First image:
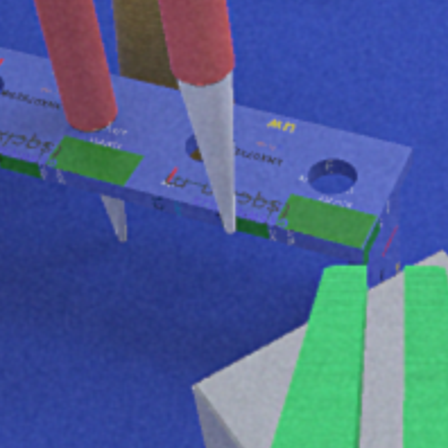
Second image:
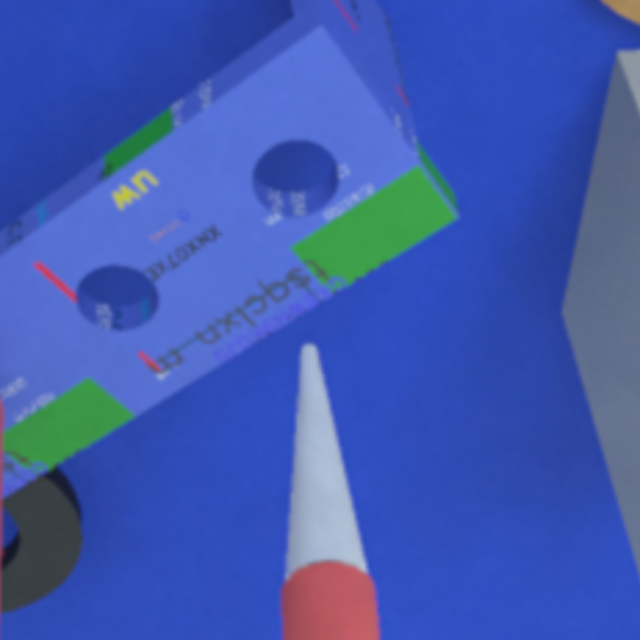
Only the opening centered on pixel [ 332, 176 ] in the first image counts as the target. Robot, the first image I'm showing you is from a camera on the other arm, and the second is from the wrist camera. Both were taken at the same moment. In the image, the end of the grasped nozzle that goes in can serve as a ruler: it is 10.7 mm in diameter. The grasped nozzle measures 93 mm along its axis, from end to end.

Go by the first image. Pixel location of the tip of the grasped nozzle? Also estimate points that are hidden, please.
[230, 229]

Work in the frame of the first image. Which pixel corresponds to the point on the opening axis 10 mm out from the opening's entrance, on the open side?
[330, 144]

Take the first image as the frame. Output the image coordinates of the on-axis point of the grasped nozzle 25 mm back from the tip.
[215, 141]

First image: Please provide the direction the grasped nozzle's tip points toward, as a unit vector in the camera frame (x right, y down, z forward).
[0.02, 0.69, 0.72]

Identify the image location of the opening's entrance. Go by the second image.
[296, 179]

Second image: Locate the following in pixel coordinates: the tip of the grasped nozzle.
[309, 350]

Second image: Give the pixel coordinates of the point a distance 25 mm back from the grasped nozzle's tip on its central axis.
[319, 479]

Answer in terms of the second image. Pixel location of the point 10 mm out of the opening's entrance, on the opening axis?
[304, 231]

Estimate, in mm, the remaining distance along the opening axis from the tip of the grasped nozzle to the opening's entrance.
1 mm

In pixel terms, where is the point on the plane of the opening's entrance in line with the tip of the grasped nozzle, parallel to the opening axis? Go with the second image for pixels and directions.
[308, 344]

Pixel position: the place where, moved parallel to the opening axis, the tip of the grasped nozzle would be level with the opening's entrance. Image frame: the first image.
[231, 233]

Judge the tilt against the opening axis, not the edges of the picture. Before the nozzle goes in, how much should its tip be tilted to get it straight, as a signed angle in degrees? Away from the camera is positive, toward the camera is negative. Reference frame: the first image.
+3°

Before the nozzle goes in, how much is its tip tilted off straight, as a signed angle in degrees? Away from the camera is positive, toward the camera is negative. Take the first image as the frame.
-3°

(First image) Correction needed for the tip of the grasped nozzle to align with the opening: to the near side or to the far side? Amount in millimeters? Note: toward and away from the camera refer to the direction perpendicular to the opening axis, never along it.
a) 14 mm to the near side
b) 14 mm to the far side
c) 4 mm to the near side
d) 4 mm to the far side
b

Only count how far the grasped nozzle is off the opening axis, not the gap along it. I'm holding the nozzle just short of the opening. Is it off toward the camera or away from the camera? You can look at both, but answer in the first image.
It's off toward the camera.

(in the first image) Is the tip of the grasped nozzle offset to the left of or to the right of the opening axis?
left

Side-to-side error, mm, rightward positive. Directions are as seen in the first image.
-23 mm
